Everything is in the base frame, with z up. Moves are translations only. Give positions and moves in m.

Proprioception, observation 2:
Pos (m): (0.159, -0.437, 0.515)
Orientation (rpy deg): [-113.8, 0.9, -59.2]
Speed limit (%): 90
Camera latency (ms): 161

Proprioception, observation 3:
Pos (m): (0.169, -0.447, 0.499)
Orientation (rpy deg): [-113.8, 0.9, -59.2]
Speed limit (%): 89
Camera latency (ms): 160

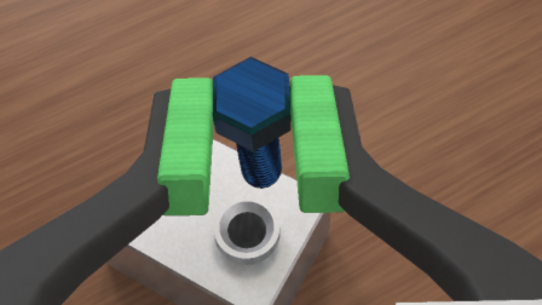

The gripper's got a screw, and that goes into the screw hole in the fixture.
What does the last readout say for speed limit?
89%
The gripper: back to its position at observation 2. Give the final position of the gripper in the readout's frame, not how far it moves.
(0.159, -0.437, 0.515)
